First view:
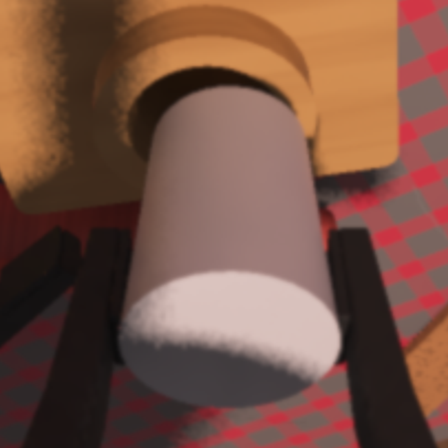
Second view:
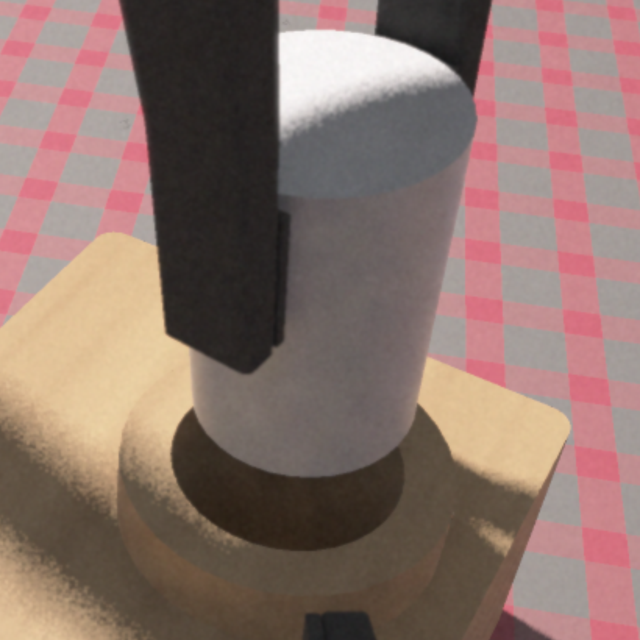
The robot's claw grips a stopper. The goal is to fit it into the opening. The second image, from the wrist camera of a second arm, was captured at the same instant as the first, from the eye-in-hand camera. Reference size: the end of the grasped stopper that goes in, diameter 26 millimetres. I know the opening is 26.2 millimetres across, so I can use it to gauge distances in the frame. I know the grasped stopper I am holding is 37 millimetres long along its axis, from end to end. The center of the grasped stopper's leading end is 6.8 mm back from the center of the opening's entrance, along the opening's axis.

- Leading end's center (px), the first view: (229, 147)
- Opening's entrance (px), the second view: (287, 459)
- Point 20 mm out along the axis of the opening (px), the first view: (210, 217)
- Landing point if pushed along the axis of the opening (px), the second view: (295, 435)
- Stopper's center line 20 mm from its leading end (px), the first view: (229, 242)
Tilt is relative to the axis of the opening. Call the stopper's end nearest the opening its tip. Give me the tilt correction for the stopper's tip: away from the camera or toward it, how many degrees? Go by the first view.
Toward the camera, 3.1°
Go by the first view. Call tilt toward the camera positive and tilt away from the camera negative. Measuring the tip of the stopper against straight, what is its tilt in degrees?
-3.1°
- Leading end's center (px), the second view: (303, 392)
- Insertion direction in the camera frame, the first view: [-0.06, -0.62, 0.78]
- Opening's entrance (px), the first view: (204, 126)
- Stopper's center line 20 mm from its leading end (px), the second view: (312, 252)
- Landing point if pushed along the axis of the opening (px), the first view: (227, 119)
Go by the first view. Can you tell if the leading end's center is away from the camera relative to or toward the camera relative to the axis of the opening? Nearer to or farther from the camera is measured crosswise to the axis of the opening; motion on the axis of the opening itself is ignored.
Toward
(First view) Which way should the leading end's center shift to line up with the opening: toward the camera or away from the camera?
Away
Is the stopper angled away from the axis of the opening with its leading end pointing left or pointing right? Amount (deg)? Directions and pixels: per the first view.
Right, 3.4 deg
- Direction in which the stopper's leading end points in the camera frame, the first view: [0.00, -0.58, 0.81]
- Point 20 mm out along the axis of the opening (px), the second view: (310, 325)
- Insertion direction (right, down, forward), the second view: [-0.03, 0.74, 0.68]
